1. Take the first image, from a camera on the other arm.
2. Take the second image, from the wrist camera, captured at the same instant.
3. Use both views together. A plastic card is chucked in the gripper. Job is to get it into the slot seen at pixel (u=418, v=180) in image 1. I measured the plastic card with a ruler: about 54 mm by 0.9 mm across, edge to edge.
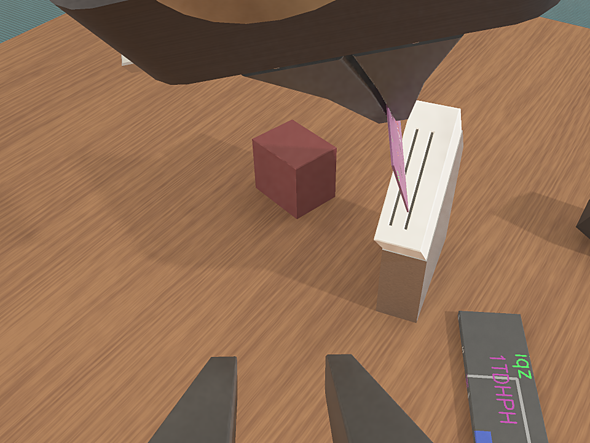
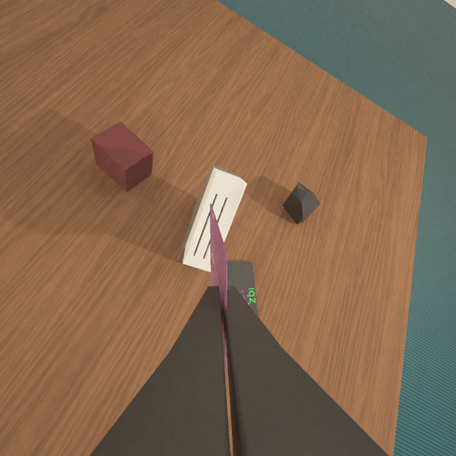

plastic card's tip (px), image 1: [402, 156]
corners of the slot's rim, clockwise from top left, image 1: [430, 133], [433, 133], [407, 228], [404, 227]
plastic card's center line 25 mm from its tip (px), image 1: [398, 141]
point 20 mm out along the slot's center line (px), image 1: [415, 171]
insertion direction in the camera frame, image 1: [0.26, 0.17, 0.95]
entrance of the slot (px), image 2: [214, 229]
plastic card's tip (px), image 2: [210, 243]
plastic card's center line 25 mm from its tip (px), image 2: [213, 258]
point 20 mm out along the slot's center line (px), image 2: [215, 237]
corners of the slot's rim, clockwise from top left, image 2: [225, 198], [227, 199], [204, 258], [202, 257]
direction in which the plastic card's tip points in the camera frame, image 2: [-0.12, -0.28, 0.95]
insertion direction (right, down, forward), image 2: [-0.09, -0.28, 0.96]
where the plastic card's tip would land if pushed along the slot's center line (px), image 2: [209, 226]
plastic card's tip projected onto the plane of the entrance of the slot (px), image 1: [410, 176]
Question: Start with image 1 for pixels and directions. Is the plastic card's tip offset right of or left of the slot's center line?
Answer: left
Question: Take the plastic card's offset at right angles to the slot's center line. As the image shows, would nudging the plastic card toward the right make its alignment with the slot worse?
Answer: No
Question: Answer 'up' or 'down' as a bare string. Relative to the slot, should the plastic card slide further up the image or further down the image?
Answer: down
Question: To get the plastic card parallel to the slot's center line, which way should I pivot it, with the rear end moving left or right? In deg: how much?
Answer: 2 degrees left
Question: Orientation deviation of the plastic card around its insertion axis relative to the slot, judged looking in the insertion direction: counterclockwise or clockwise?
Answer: counterclockwise
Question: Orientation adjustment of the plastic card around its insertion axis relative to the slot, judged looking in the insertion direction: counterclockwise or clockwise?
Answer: clockwise
